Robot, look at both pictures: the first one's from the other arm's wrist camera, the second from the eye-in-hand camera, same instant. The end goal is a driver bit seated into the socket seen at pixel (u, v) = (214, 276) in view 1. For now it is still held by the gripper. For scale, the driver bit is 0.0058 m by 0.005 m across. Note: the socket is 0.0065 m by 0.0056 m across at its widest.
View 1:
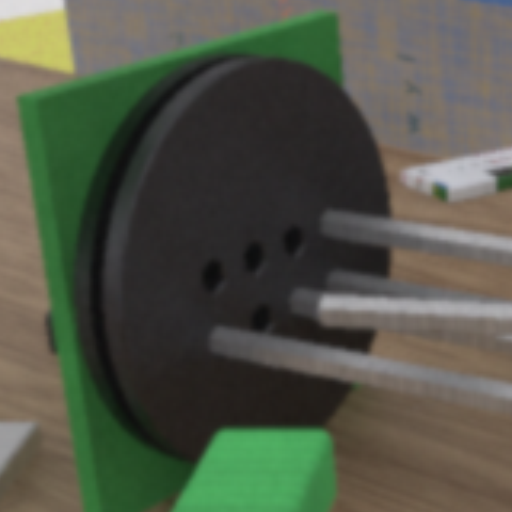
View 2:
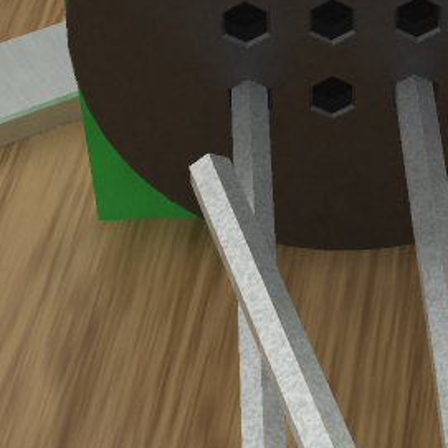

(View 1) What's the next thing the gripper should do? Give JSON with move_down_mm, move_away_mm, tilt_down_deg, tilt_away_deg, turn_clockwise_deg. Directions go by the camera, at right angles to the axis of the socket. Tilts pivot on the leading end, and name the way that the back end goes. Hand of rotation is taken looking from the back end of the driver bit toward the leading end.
{"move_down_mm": -2.4, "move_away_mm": 4.6, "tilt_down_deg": 7, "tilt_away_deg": -13, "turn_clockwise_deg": 1}
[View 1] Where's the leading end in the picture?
(324, 310)
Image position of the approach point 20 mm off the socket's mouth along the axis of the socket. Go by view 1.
(302, 292)
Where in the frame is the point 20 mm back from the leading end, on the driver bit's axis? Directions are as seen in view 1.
(433, 316)
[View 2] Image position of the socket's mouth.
(245, 24)
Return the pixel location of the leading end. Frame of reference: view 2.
(209, 169)
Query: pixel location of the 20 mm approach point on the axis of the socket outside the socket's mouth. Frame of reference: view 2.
(249, 121)
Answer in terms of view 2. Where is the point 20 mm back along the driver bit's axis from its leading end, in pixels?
(255, 278)
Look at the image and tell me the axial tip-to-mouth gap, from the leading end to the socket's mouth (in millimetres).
29 mm
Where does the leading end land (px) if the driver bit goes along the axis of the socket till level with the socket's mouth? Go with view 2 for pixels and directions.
(207, 27)
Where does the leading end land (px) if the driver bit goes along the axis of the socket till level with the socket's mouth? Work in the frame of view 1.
(195, 286)
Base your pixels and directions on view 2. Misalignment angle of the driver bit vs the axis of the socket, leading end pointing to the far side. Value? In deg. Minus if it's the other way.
+1.5
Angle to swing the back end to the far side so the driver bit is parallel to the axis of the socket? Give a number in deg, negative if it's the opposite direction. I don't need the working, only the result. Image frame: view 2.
+1.5
